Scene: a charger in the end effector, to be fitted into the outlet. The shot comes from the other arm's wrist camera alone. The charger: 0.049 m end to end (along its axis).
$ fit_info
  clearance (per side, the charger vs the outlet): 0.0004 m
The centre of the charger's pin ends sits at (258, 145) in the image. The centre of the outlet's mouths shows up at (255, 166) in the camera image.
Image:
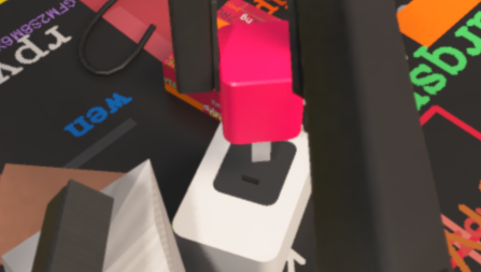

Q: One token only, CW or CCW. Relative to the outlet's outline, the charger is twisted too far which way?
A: CCW

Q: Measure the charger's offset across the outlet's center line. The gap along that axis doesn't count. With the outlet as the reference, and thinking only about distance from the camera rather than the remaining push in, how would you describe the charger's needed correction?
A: Closer to the camera

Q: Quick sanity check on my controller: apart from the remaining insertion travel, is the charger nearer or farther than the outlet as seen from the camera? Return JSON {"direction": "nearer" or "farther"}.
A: {"direction": "farther"}

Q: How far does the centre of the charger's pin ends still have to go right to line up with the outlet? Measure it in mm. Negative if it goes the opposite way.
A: -1

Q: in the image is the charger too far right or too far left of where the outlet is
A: too far right

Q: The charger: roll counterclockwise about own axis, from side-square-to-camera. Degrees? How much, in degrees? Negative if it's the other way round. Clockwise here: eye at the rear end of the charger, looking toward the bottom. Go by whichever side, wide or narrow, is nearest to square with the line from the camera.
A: 7
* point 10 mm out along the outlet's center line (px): (255, 149)
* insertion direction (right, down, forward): [-0.01, 0.63, 0.77]
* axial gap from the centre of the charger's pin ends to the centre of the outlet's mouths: 9 mm
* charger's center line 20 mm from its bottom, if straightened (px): (259, 109)
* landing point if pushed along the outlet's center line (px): (258, 161)
